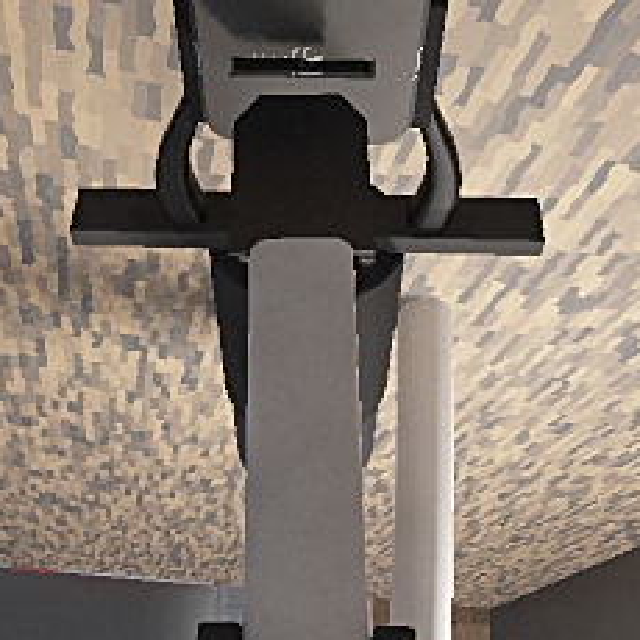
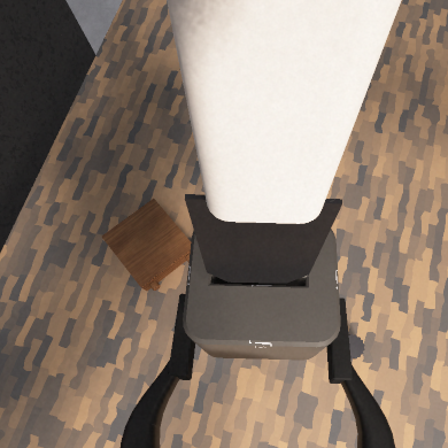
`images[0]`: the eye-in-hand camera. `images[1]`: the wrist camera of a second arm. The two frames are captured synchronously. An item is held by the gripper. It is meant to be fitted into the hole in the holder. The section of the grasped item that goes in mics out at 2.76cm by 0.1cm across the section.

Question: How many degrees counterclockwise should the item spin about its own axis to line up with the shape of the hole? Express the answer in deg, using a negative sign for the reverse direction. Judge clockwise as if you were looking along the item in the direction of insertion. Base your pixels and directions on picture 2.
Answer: -1

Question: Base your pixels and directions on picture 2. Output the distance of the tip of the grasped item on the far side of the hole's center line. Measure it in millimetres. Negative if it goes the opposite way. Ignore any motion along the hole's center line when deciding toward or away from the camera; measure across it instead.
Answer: -2.4

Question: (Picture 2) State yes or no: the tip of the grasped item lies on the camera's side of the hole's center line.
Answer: yes

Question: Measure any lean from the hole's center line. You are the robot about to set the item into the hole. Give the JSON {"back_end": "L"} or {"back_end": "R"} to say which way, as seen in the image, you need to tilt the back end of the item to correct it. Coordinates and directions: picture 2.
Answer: {"back_end": "L"}

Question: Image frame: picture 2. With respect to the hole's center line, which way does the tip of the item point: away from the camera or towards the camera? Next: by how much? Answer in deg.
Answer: towards, 1°

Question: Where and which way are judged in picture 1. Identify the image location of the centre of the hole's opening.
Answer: x=301, y=68

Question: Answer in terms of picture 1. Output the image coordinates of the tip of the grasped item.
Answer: x=299, y=95

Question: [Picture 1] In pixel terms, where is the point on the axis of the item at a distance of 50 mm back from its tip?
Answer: x=302, y=284

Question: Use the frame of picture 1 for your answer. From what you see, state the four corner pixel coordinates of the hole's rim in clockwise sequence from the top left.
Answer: x=231, y=60, x=372, y=63, x=371, y=75, x=232, y=72

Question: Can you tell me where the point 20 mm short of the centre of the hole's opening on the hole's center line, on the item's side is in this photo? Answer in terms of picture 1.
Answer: x=299, y=138

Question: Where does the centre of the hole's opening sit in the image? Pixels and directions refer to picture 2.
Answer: x=258, y=279

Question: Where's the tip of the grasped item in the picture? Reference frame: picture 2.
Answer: x=257, y=282

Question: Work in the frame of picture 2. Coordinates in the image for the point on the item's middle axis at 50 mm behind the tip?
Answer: x=266, y=171

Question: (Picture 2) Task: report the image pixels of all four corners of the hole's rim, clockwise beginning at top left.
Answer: x=211, y=274, x=306, y=276, x=306, y=285, x=210, y=282

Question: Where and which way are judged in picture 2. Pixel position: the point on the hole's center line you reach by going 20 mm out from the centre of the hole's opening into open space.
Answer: x=258, y=253

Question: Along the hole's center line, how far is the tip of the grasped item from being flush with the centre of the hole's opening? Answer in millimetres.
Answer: 4.9 mm

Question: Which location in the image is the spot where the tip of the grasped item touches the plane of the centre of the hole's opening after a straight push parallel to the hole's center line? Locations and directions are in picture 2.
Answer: x=257, y=287

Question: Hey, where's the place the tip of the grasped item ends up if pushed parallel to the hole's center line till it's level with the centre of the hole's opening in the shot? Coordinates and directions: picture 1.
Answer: x=300, y=78
